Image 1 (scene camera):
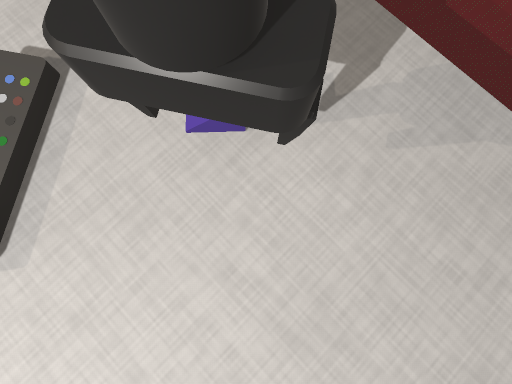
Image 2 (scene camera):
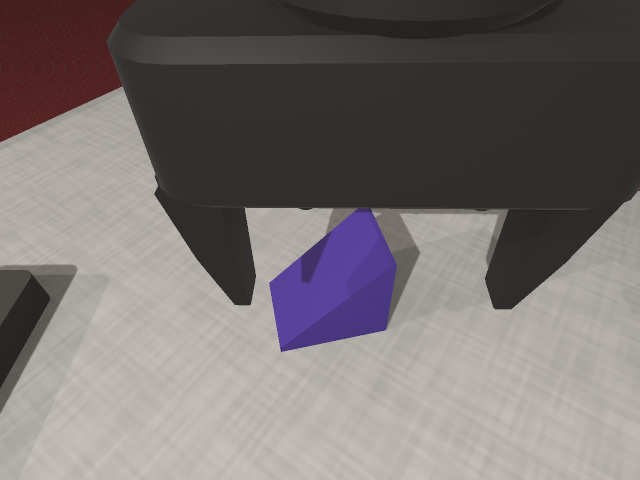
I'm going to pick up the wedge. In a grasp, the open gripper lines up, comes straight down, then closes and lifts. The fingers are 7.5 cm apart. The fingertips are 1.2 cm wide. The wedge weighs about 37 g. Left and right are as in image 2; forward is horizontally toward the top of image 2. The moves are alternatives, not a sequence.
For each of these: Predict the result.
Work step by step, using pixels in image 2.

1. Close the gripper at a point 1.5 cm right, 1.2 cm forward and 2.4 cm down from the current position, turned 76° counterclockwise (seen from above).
Open fingertips: (386, 399) and (414, 238)
Their height above the table: 2.8 cm
Way in: clear.
The fingers overlap it by 1.5 cm from their tips.
They meet a corner or a slope.
That's too steep for friction to hold.
Answer: It slips out as the fingers close.

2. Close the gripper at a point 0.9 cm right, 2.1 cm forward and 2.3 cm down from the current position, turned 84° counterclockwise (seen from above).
Open fingertips: (379, 374) and (387, 220)
Their height above the table: 3.0 cm
Way in: clear.
The fingers overlap it by 1.4 cm from their tips.
They meet a corner or a slope.
That's too steep for friction to hold.
Answer: It slips out as the fingers close.

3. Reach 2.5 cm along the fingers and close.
Open fingertips: (262, 332) and (470, 336)
Their height above the table: 2.8 cm
Way in: clear.
Between the pads: nothing. They close 0.9 cm to the side of it.
Answer: The fingers miss it, and close on air.

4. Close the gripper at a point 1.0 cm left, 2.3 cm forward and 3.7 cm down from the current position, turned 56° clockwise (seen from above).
Open fingertips: (292, 248) and (392, 372)
Their height above the table: 1.6 cm
Way in: clear.
The fingers overlap it by 2.0 cm from their tips.
Width at the pads: 3.9 cm
Once gripped, the pads press on it about 15° from head-on.
Weight: about 37 g
Center of mass: (339, 284), 0.6 cm horizontally from the middle of where it's gripped
The pads can hold that.
Answer: It's held firmly, and lifts cleanly.
